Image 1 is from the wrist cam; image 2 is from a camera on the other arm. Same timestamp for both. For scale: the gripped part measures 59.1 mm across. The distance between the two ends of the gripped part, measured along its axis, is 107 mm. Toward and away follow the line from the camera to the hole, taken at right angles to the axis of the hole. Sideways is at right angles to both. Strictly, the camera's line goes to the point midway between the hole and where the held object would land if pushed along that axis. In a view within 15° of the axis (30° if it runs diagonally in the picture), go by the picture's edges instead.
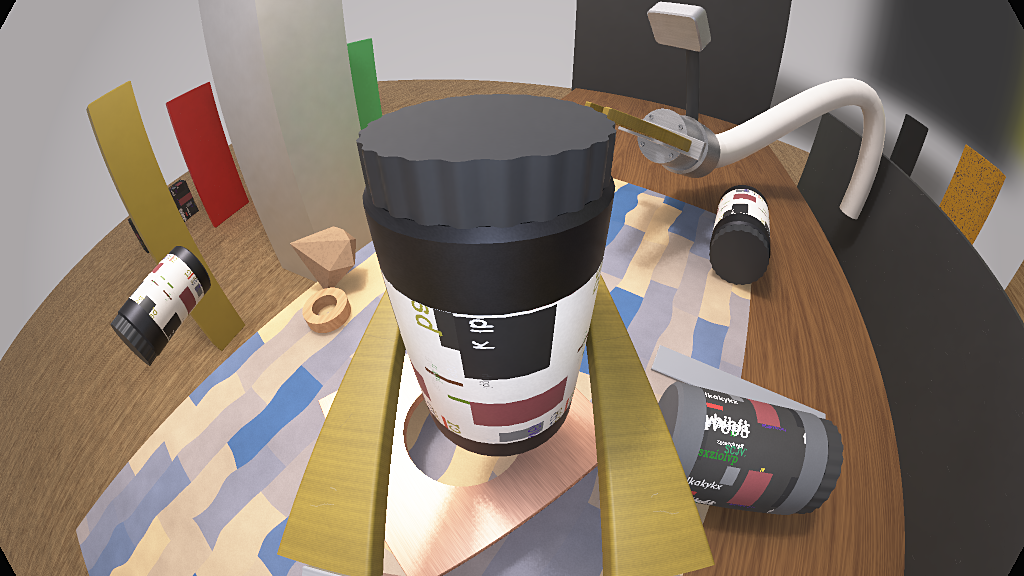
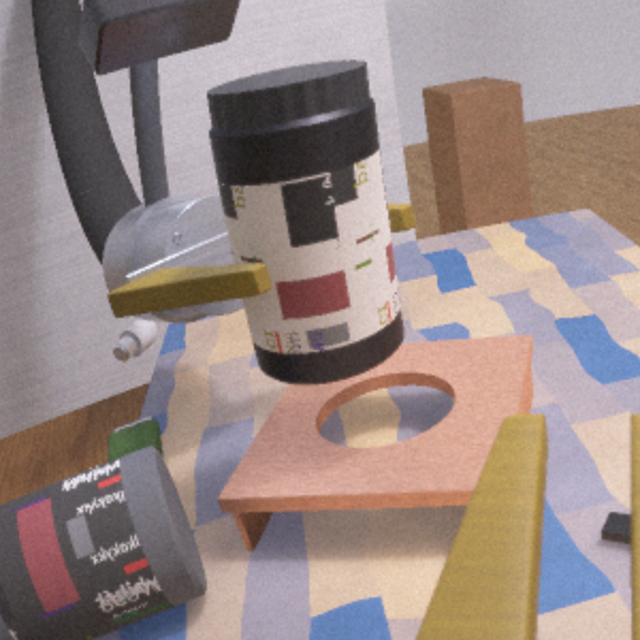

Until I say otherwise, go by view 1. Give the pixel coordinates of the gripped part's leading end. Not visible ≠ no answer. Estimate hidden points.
[499, 392]
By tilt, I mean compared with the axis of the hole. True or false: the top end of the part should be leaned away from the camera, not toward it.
False
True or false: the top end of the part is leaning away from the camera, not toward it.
True
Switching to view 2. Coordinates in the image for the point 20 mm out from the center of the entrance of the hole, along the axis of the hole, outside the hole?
[375, 365]
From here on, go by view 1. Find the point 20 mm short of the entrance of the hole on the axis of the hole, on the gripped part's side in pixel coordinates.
[457, 410]
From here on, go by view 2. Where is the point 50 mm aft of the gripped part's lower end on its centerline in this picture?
[308, 228]
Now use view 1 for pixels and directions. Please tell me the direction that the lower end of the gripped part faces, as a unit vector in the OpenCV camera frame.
[0.01, 0.75, 0.66]
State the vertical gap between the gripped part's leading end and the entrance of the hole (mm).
37 mm
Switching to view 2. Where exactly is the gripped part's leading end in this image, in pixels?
[331, 349]
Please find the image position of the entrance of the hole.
[385, 407]
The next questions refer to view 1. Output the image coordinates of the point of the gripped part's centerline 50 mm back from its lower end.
[494, 305]
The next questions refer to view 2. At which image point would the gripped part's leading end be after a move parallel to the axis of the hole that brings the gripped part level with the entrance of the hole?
[351, 428]
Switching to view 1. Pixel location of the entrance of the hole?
[462, 428]
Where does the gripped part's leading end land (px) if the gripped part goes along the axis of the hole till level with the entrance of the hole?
[501, 427]
